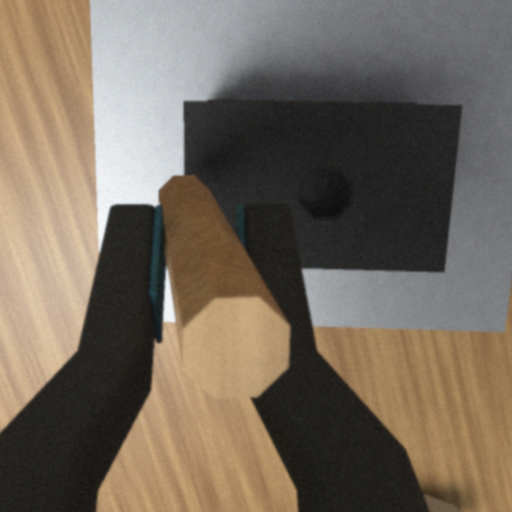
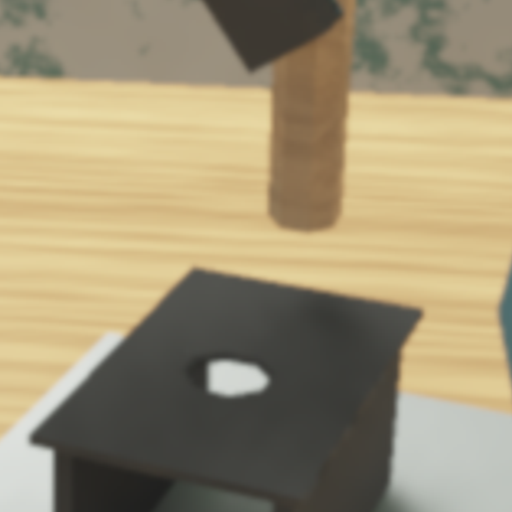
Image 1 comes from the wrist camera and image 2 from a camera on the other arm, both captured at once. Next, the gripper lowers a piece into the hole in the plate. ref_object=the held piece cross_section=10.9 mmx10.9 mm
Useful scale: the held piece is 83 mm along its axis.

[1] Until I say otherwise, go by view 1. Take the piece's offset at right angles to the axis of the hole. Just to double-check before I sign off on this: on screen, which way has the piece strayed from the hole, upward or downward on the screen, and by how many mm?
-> Upward, 1.0 mm
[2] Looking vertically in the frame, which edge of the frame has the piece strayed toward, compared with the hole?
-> The top edge
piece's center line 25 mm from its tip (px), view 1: [192, 225]
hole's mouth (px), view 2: [227, 372]
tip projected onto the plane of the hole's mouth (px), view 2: [300, 289]
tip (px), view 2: [304, 214]
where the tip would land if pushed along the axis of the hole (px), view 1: [189, 188]
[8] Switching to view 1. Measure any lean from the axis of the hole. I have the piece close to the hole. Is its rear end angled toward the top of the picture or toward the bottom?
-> Top
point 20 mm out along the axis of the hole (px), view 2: [232, 247]
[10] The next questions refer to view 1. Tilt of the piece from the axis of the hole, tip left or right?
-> left
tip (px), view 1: [183, 200]
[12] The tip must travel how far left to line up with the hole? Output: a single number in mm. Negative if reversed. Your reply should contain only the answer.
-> -32.0
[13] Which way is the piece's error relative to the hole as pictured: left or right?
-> Left
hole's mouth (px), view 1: [326, 193]
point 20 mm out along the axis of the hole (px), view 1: [336, 214]
